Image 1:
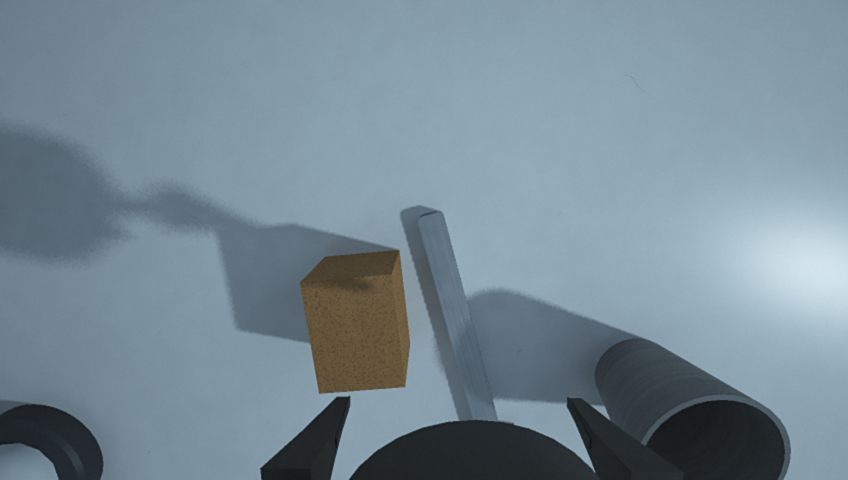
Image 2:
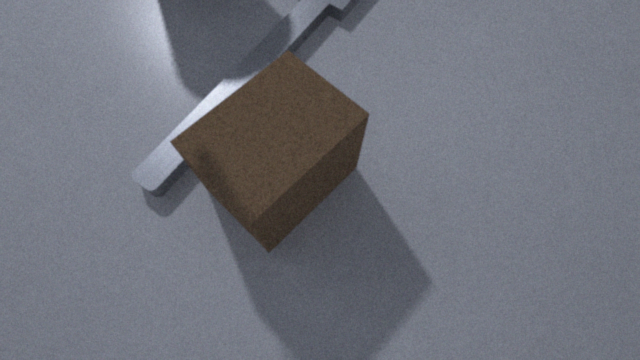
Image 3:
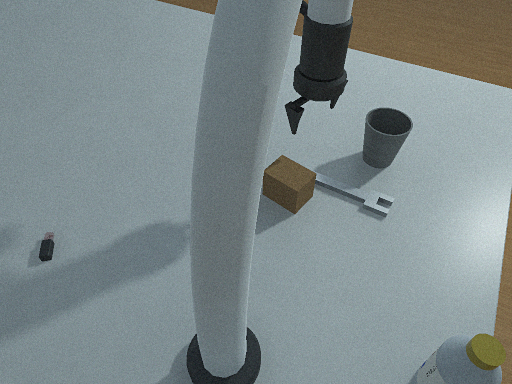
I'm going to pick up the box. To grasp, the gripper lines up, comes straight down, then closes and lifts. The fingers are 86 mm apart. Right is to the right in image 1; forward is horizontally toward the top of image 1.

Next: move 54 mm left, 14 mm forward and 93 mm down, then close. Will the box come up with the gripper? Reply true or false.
true

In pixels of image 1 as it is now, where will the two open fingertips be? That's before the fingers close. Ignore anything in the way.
(291, 289) and (431, 289)

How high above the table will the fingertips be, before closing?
33 mm
